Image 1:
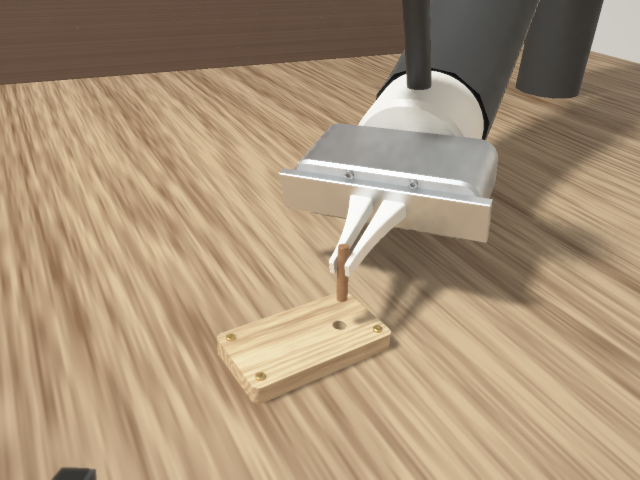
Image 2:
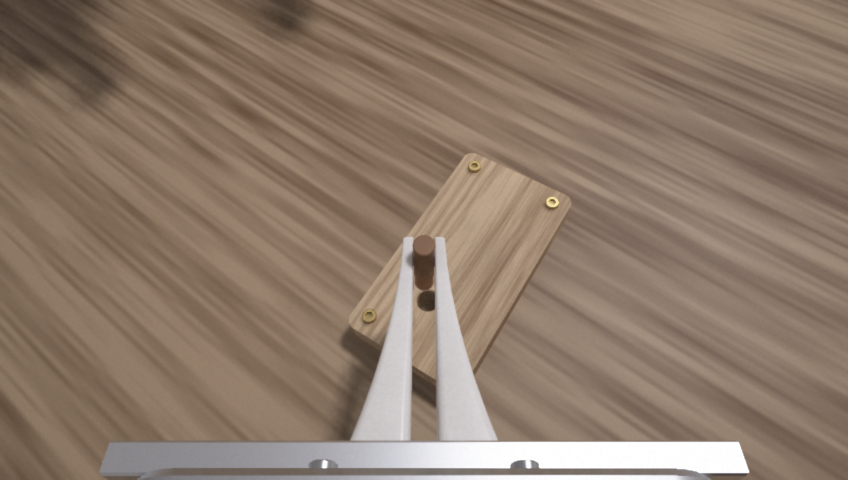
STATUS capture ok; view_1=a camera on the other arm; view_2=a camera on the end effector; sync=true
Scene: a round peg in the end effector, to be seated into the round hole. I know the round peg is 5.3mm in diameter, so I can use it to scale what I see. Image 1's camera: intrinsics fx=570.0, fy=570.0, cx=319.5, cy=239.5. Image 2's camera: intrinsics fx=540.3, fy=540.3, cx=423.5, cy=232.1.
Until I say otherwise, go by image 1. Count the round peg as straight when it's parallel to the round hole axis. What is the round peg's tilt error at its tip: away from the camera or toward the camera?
The tip is off by 6° toward the camera.

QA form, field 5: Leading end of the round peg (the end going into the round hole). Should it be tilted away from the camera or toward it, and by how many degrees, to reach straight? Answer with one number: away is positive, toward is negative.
6°
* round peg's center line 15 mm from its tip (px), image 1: (342, 270)

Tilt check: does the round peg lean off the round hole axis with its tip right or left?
right
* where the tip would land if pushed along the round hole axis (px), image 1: (339, 324)
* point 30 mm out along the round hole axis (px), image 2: (419, 258)
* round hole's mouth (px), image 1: (339, 324)
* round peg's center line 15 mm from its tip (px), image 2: (424, 263)
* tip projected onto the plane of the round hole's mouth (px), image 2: (427, 300)
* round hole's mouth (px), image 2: (427, 300)
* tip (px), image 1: (341, 299)
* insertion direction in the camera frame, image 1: [-0.05, 0.86, 0.50]
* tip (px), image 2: (424, 281)
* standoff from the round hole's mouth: 15.0 mm
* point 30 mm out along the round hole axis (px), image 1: (343, 272)

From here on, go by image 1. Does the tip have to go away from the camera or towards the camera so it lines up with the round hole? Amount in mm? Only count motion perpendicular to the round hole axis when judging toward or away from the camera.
0.1 mm towards

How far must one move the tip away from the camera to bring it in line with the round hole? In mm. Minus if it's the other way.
-0.1

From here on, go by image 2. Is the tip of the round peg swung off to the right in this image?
No.

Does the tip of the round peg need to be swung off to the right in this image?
Yes.
